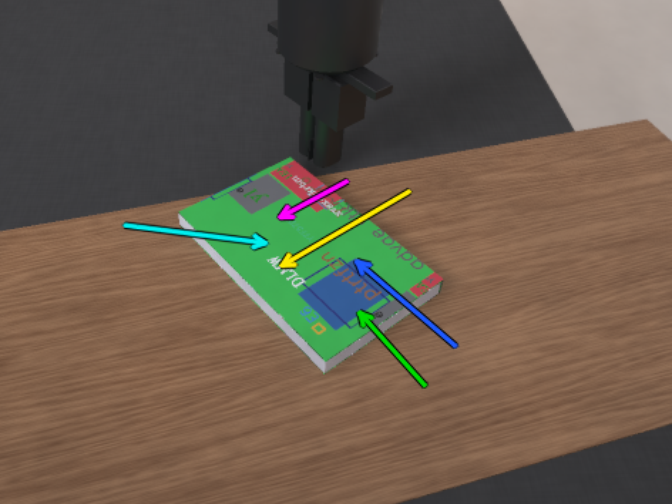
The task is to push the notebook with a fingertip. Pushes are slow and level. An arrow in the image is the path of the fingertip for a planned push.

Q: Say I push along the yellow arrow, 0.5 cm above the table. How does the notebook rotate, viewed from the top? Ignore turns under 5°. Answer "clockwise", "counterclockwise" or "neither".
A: neither
